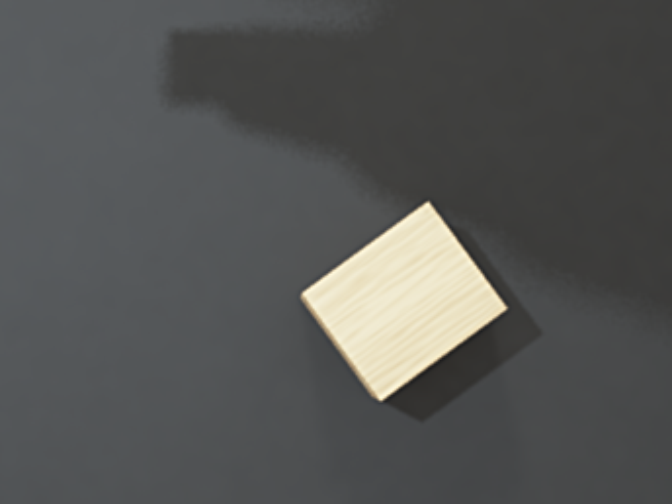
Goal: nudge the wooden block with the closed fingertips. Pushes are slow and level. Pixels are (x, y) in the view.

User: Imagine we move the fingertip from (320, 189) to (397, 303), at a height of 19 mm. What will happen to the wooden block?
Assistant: It slides along with almost no turn.
